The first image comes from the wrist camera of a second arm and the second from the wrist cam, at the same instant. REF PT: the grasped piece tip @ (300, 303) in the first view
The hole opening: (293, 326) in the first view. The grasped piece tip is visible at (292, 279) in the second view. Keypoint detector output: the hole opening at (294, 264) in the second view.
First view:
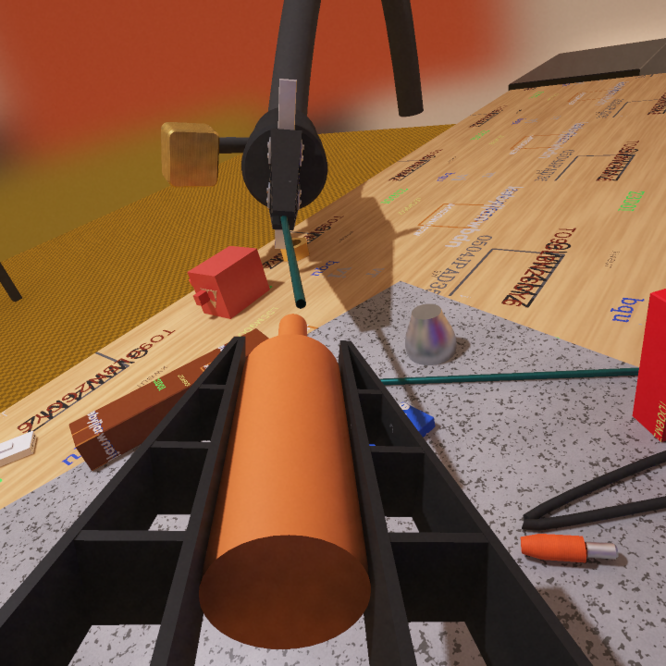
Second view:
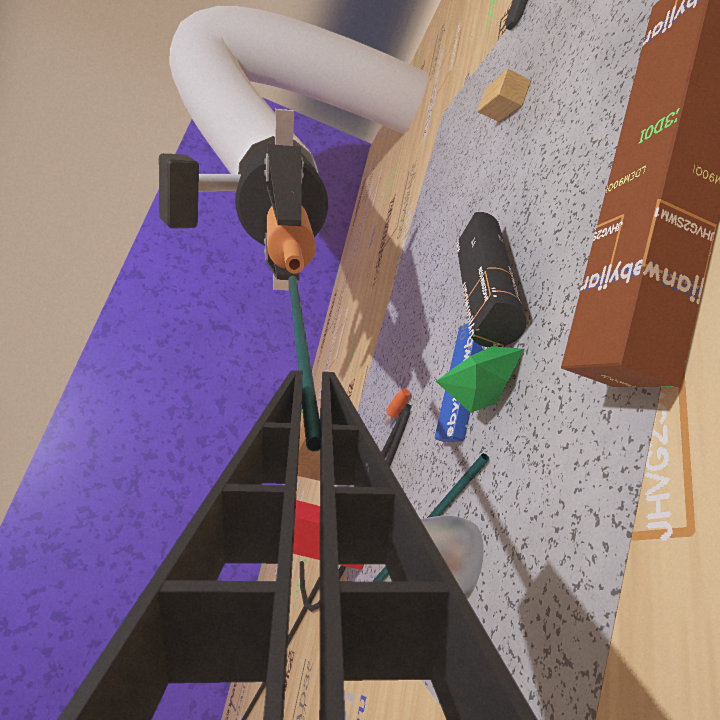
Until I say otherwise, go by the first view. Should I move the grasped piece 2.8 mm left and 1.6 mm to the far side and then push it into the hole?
Not yet. Swing the grasped piece's rear end 4° right, pivoting on its leading end. Then make that move, and guide it straight in.
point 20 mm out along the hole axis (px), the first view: (293, 304)
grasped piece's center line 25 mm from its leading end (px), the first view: (296, 279)
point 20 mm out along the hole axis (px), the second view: (296, 276)
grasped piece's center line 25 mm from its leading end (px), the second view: (294, 293)
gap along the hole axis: 16.6 mm
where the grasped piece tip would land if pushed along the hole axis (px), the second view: (291, 269)
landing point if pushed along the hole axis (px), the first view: (301, 322)
